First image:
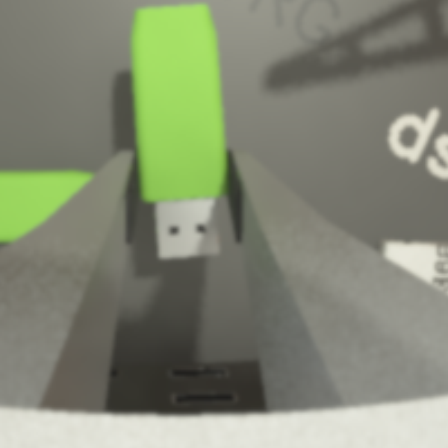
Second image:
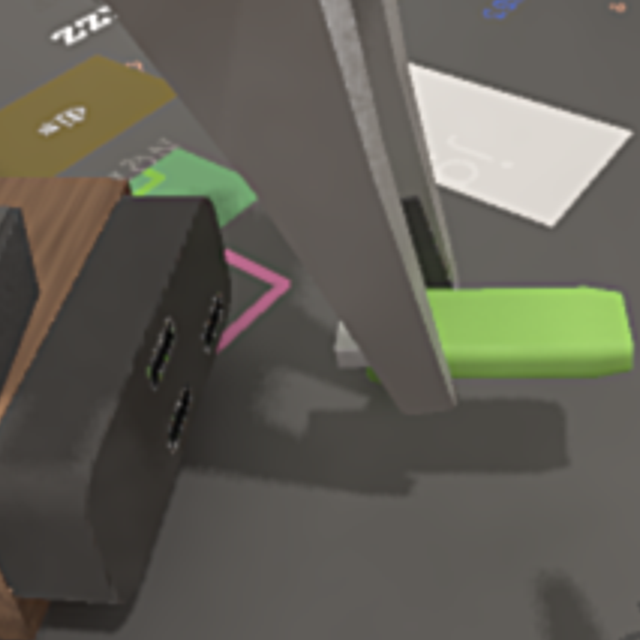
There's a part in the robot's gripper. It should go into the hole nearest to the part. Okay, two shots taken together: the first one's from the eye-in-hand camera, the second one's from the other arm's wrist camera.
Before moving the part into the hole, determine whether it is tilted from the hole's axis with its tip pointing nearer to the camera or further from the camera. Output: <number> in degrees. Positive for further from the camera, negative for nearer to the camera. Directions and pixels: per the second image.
-3

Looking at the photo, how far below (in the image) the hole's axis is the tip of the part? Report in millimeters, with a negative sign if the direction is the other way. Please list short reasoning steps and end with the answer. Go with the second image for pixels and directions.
Tip at [339, 334], hole at [162, 353]
Gap along the axis ≈ 32.9 mm
Pushed straight in, it lands at [163, 329]
Its miss has a component of 24.2 px toward the top of the picture
Scale that way ≈ 5.62 px/mm
Offset = 24.2 / 5.62 = 4.3 mm
Answer: -4.3

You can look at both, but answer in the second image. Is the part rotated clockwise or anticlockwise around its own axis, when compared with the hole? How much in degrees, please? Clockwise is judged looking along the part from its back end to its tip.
3° clockwise

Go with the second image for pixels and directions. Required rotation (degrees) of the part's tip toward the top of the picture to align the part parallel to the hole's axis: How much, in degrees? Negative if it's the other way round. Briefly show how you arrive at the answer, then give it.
Tip at [339, 334]
50 mm back along its center line: [621, 331]
If it were straight, that would be at [623, 342]
The difference has a component of 12.0 px toward the top of the picture
At about 5.91 px/mm, that's 12.0 / 5.91 = 2.0 mm
Its back end leans asin(2.0 / 50) = 2° that way, so its tip points toward the bottom of the picture
Answer: 2
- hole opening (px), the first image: [204, 398]
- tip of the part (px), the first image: [189, 255]
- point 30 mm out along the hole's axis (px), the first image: [203, 265]
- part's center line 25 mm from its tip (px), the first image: [180, 134]
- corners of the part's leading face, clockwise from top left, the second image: [341, 302], [343, 320], [337, 368], [334, 349]
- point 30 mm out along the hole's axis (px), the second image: [322, 358]
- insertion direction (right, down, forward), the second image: [-0.99, 0.01, 0.14]
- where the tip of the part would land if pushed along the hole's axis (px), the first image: [190, 403]
